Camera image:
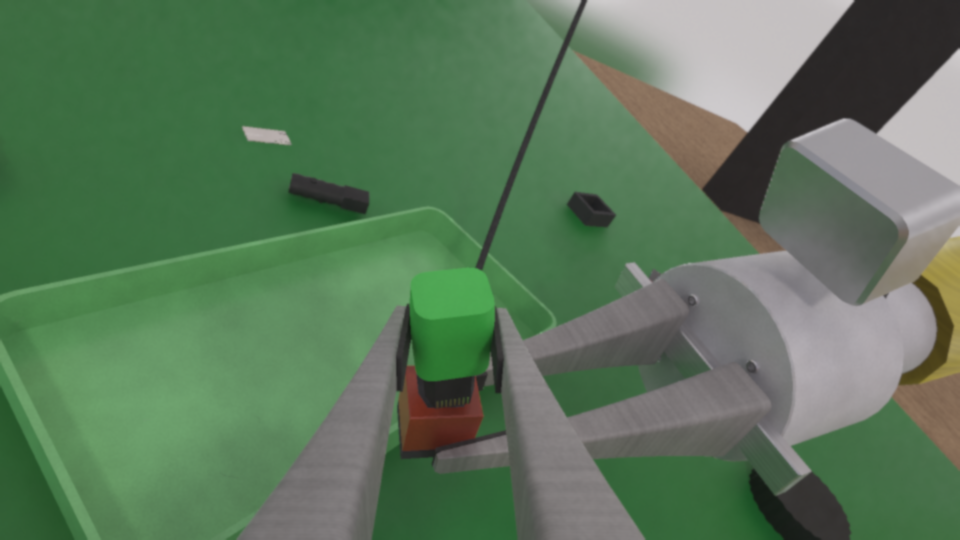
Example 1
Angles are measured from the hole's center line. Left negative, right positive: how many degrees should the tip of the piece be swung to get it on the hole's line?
-9°
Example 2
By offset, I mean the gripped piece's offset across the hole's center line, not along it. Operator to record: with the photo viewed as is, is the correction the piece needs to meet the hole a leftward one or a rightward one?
Leftward
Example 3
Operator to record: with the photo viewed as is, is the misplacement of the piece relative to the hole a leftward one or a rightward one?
Rightward
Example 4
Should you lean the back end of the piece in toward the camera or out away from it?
away
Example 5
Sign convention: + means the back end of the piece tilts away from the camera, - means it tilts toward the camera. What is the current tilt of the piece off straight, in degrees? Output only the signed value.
-4
